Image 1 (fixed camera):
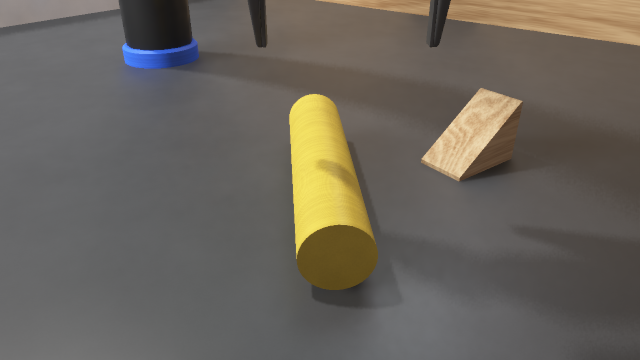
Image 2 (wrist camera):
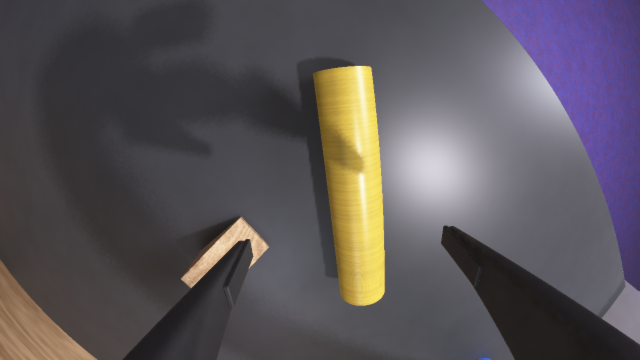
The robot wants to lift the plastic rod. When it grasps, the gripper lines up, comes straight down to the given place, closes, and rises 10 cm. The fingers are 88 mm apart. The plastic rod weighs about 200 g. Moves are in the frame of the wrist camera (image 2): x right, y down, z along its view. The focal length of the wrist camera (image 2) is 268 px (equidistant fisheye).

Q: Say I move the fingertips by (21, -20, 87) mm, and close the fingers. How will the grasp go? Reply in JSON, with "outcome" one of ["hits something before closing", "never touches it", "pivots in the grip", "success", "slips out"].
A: {"outcome": "success"}

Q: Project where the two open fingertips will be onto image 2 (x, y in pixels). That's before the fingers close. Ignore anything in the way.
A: (307, 193) and (419, 186)

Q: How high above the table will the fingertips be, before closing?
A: 13 mm
